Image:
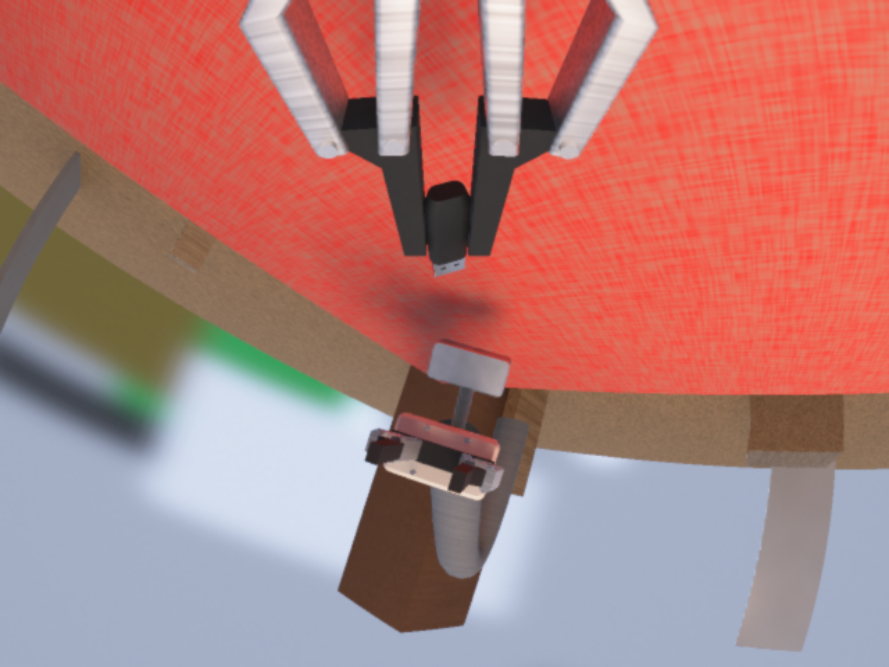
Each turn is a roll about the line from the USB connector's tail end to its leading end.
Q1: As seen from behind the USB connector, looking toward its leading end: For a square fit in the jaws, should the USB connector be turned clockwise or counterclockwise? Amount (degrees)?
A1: clockwise, 17 degrees
